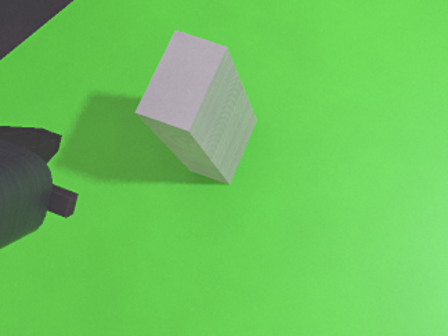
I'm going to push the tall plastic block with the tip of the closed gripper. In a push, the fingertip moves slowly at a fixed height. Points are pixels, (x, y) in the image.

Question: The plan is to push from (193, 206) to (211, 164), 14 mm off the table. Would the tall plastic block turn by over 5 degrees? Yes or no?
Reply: No

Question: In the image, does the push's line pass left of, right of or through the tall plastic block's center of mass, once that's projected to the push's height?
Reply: Through it

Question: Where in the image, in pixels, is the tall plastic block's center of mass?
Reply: (206, 117)

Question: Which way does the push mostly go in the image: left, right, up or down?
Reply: up
